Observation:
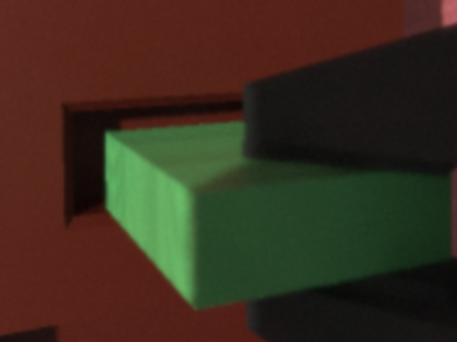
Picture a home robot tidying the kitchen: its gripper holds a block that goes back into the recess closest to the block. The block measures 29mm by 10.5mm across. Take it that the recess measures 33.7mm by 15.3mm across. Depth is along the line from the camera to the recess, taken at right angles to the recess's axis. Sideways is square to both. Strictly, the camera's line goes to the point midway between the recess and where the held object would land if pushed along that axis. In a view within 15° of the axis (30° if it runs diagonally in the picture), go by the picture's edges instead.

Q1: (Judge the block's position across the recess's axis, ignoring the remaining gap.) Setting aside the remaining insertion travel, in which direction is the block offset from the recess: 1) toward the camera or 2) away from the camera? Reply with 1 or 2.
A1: 2

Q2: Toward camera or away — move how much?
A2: 0.9 mm toward the camera.

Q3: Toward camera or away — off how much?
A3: 0.9 mm away from the camera.
